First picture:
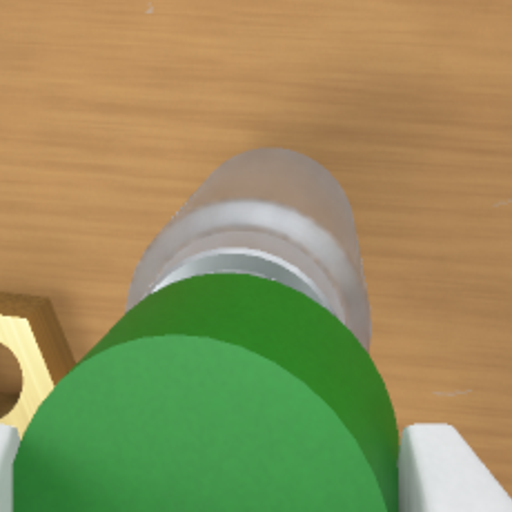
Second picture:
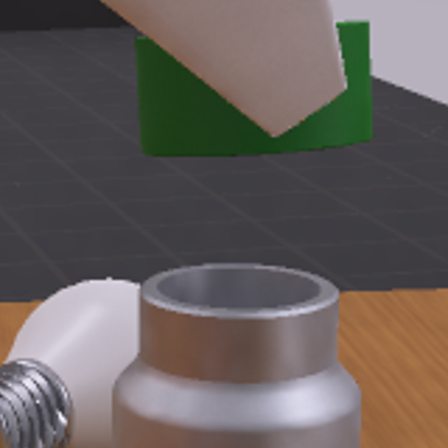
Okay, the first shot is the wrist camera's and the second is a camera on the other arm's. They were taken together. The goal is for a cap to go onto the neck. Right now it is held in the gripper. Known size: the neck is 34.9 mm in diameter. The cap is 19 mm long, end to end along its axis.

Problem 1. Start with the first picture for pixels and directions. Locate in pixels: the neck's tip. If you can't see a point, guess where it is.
(234,365)

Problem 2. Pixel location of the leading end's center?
(236,436)

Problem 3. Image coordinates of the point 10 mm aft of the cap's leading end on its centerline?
(215,484)

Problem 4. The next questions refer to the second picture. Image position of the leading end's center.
(255,145)

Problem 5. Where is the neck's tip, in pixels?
(238,287)

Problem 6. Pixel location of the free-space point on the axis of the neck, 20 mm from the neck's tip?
(241,175)

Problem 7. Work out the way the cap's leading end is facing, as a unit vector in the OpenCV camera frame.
[0.07, 0.98, 0.17]

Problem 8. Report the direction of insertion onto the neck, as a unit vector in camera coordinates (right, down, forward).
[0.02, 0.96, 0.29]

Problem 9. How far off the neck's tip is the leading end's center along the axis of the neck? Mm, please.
25.7 mm

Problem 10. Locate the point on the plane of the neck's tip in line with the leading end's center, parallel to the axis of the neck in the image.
(252,291)

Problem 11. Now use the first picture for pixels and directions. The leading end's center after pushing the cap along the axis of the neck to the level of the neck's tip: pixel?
(254,354)

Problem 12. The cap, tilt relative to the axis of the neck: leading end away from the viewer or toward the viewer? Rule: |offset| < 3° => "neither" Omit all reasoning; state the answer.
Toward

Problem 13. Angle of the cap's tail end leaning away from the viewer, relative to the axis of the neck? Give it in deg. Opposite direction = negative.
4

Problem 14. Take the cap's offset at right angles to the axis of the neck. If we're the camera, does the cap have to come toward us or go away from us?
away from us

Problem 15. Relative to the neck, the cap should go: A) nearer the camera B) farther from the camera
B

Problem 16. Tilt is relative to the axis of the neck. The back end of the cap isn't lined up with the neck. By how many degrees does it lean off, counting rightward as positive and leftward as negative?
-6°

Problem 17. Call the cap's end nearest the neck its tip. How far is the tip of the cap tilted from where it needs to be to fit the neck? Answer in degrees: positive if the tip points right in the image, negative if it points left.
+6°

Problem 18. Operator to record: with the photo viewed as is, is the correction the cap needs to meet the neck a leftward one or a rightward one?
Leftward

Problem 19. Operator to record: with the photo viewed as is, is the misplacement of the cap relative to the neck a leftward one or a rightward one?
Rightward
